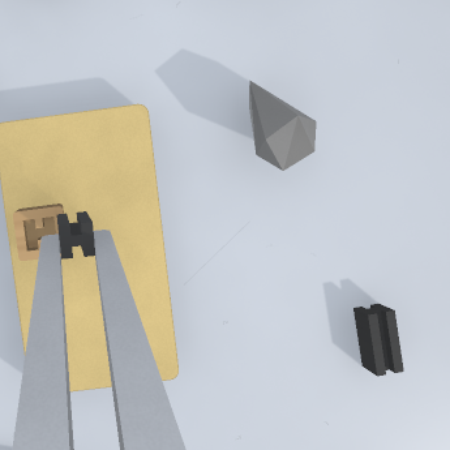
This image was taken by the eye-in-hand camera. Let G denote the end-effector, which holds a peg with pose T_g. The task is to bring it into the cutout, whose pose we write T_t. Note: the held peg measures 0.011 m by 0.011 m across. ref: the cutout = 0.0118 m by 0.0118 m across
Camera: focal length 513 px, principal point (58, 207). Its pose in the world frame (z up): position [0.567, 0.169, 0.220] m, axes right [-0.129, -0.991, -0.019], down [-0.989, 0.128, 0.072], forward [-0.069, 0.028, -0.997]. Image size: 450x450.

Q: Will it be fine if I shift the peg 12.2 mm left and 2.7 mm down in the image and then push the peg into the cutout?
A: No. Tilt the peg's tail end 2 degrees left and 3 degrees up in the image, pivoting on its tip. Then make that move, and slide it straight in.
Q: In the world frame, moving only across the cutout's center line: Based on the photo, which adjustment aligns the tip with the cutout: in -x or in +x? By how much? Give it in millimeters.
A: 1.1 mm -x
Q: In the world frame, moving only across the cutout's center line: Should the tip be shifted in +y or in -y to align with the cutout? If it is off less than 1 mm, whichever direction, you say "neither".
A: +y
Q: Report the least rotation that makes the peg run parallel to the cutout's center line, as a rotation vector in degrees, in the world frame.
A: [-2, 3, 0]
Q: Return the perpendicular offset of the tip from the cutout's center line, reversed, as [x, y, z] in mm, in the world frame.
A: [-1.1, 12.4, 0.0]
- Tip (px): (73, 227)
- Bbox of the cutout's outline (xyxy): [23, 216, 57, 250]
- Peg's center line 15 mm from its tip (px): (75, 234)
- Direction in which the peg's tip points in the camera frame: [-0.02, -0.12, 0.99]
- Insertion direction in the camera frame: [0.02, -0.07, 1.00]
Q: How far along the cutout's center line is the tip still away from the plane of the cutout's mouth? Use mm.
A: Can't tell exactly from nearly end-on: roughly 0 to 12 mm. A look from the side would settle it.
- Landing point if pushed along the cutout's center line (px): (72, 226)
